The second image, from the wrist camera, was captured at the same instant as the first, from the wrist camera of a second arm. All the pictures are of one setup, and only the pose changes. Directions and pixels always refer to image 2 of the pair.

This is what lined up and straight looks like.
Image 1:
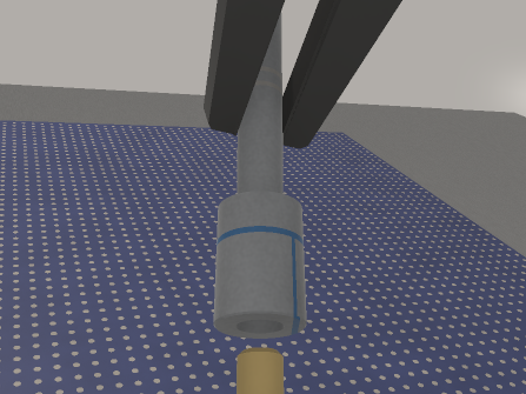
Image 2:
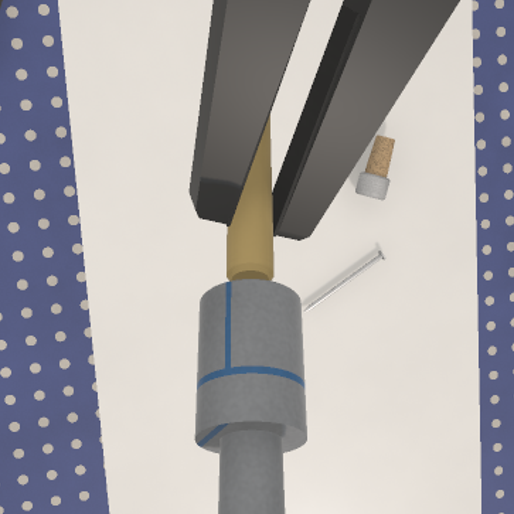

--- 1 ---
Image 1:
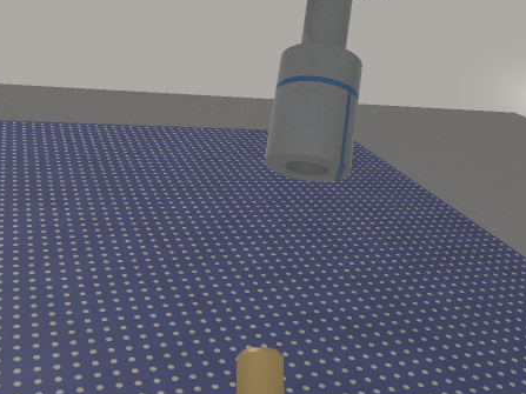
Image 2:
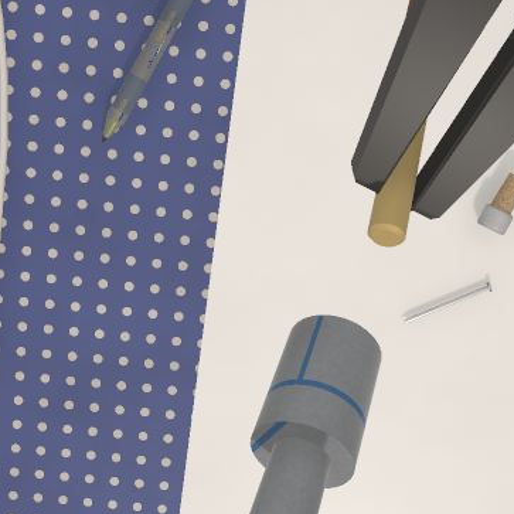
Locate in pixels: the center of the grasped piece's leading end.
(334, 347)
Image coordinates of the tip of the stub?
(385, 238)
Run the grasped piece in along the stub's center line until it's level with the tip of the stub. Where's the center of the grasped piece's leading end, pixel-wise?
(366, 203)

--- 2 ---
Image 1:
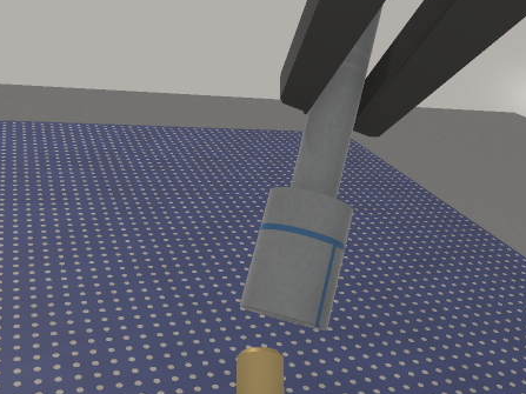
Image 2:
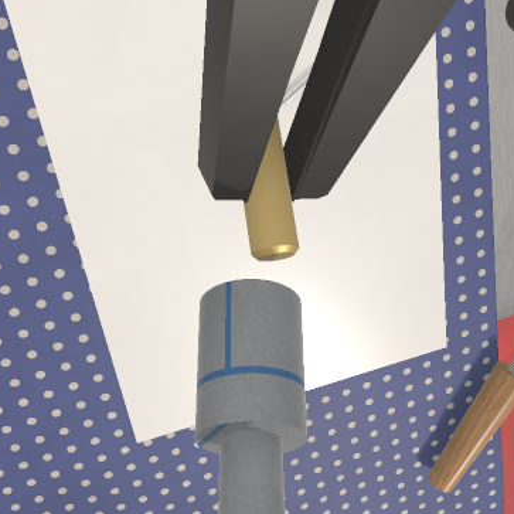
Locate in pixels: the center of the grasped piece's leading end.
(250, 302)
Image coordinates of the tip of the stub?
(276, 256)
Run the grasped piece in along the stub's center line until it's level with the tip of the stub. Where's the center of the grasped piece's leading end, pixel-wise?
(244, 263)

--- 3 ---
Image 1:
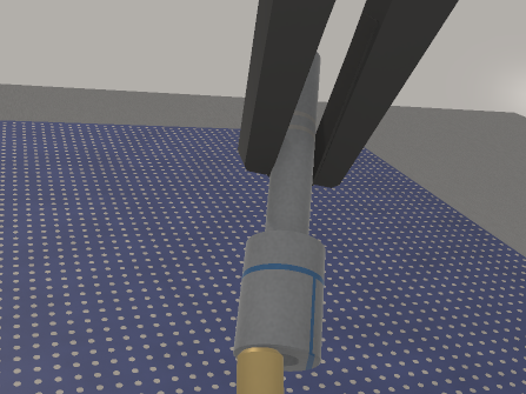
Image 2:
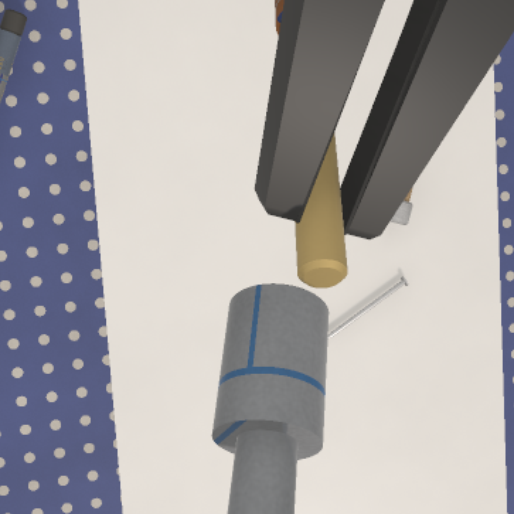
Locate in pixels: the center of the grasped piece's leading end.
(279, 309)
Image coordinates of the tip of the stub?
(322, 278)
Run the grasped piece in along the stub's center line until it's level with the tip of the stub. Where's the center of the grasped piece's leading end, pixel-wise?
(278, 304)
